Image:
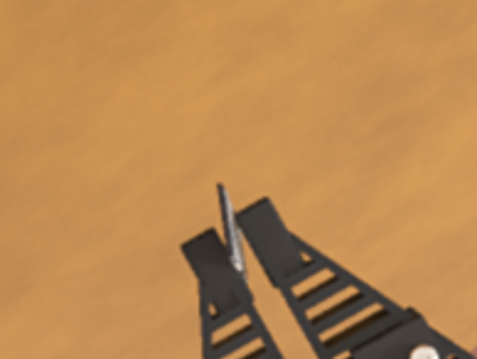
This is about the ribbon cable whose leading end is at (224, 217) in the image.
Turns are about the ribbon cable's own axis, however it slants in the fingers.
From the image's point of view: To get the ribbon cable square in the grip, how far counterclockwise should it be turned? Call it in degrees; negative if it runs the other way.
20

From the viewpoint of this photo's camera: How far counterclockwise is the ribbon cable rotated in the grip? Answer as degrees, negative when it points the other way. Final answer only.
-20
